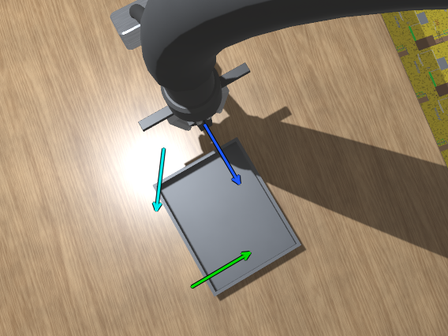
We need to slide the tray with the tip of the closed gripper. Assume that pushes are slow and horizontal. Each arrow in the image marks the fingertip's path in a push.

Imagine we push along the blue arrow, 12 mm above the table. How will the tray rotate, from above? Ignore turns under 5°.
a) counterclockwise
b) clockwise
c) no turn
b

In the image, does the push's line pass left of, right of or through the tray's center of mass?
Right of it

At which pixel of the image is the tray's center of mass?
[226, 215]

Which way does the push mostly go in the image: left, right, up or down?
down

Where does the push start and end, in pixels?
From [205, 125] to [238, 183]
